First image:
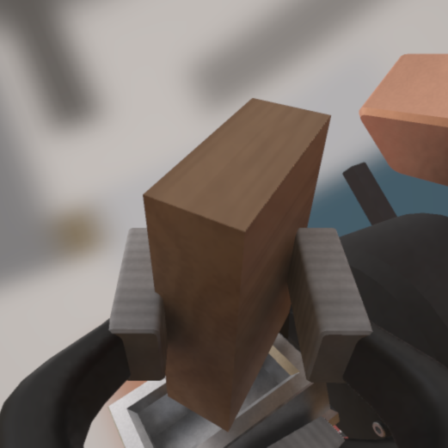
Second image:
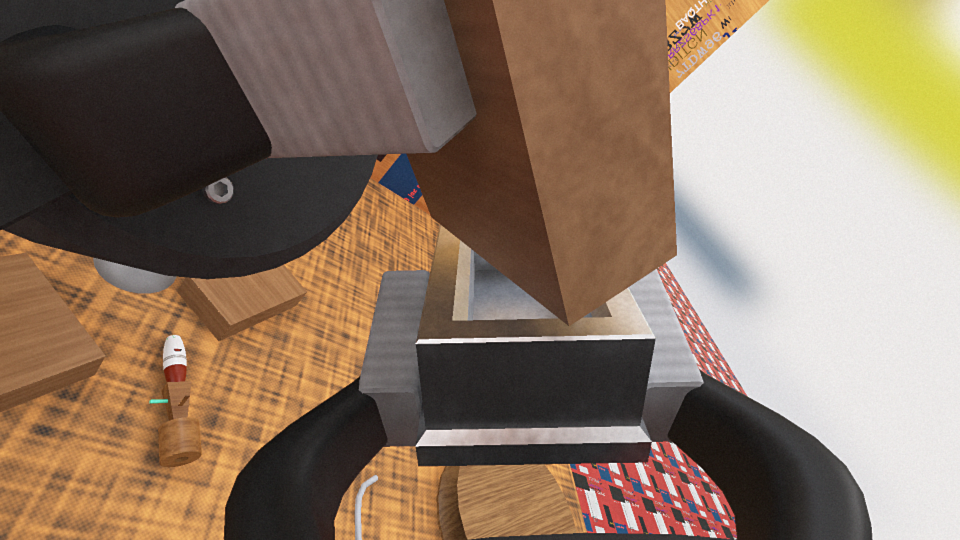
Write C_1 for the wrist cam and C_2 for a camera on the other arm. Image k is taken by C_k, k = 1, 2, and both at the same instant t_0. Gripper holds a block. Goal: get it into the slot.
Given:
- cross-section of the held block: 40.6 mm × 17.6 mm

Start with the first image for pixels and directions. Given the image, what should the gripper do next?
Tilt the block's rear end 11° left and 12° to the far side, pivoting on its tip. Turn it 29° clockwise, as seen from its rear end. Shift the block 10 mm left and 4 mm to the near side. Then slide it straight in.

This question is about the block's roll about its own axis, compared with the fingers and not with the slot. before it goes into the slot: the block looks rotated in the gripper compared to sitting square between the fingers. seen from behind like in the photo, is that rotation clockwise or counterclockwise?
clockwise
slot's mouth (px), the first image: [211, 390]
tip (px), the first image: [233, 351]
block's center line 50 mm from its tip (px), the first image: [244, 215]
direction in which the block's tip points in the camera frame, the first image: [0.02, 0.77, 0.64]
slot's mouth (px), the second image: [520, 248]
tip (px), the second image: [532, 233]
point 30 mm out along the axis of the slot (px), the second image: [522, 71]
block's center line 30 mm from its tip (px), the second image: [479, 28]
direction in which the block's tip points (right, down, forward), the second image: [0.27, 0.78, 0.57]
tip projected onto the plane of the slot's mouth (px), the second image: [531, 275]
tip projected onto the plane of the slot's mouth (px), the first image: [238, 368]
